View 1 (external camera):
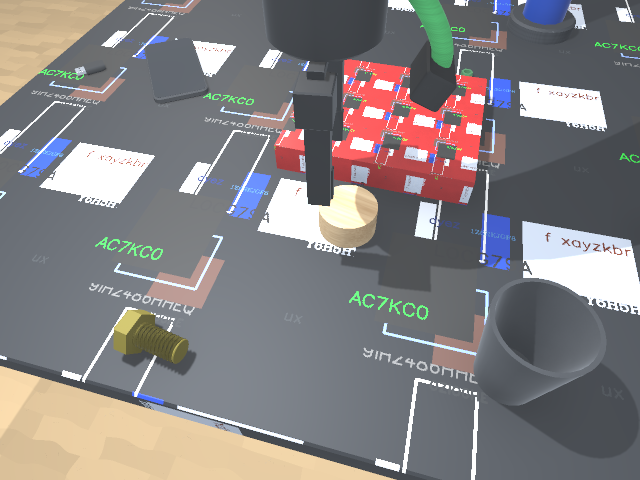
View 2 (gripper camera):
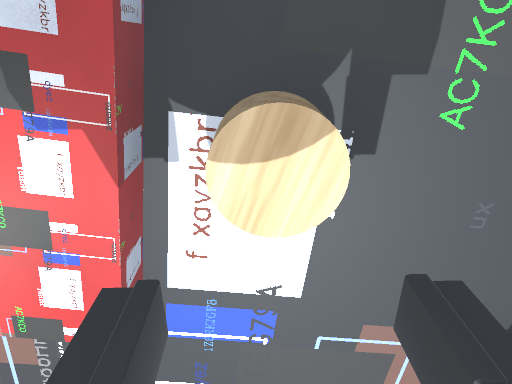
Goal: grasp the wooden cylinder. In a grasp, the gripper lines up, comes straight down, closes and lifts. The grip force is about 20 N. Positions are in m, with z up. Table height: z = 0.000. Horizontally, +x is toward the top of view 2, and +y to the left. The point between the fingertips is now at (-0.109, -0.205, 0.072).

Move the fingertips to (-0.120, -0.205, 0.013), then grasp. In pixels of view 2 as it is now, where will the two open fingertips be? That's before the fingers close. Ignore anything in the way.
(198, 227) and (340, 224)

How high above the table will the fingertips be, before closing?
0.013 m

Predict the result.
It slips out as the fingers close.

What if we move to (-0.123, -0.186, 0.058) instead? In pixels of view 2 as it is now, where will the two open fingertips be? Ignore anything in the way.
(120, 306) and (314, 302)

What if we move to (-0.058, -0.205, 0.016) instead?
(184, 85) and (359, 83)

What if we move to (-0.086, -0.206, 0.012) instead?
(192, 155) and (348, 153)

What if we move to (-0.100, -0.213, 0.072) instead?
(192, 280) and (434, 275)

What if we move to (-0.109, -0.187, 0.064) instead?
(110, 287) and (326, 283)
